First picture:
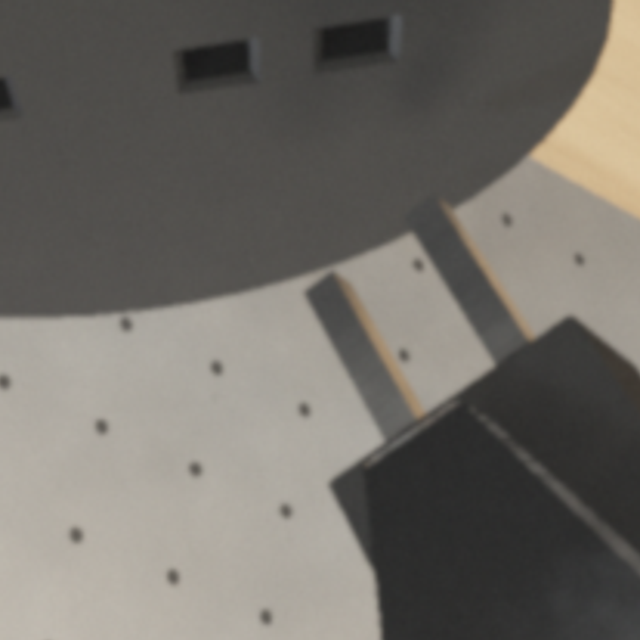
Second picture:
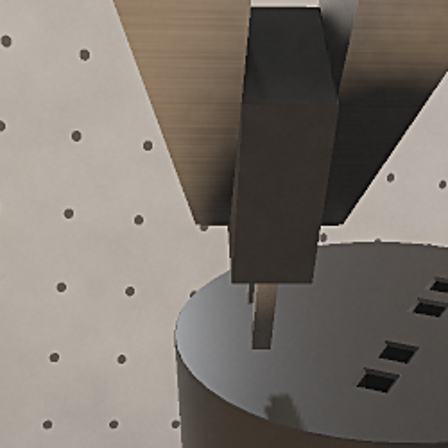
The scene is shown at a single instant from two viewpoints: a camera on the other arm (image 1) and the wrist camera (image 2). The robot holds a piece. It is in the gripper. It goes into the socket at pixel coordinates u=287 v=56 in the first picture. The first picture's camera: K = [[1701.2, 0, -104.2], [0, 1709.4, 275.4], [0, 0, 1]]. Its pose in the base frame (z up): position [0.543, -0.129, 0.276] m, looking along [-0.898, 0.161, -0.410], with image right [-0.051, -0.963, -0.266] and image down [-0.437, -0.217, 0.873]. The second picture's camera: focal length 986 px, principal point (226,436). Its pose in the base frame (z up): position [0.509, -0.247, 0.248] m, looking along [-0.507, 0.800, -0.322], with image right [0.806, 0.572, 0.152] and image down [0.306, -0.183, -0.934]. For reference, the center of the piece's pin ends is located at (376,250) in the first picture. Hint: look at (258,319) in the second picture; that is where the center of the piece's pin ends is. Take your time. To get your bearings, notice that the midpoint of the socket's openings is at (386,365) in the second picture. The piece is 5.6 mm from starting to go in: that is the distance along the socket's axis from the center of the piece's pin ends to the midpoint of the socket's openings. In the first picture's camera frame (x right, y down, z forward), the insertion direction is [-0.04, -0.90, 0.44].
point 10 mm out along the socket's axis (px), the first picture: (313,207)
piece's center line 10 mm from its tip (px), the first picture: (447,368)
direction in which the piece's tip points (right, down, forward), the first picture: [-0.25, -0.72, 0.65]
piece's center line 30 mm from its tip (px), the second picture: (277,116)
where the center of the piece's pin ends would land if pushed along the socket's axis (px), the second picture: (258,357)
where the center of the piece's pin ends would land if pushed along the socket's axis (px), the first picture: (362,174)
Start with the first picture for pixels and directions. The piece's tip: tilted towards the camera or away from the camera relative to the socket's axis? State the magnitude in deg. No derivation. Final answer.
away, 11 deg
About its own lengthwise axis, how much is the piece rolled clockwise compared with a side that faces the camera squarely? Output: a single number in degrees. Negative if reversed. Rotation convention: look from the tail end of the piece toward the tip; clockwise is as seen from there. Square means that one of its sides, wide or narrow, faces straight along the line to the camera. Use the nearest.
-13
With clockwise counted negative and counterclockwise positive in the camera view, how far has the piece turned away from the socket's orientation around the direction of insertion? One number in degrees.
+29°
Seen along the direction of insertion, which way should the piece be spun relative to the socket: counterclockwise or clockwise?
It should be spun clockwise.
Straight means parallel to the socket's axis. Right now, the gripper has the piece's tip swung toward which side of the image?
Left
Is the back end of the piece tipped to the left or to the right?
right
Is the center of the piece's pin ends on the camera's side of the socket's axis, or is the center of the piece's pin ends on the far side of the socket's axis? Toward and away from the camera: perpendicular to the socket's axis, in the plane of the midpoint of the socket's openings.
far side
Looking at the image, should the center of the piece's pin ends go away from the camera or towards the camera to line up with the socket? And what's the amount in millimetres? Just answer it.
towards, 16.3 mm
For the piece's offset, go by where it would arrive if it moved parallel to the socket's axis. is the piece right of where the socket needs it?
yes
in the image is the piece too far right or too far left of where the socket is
too far right
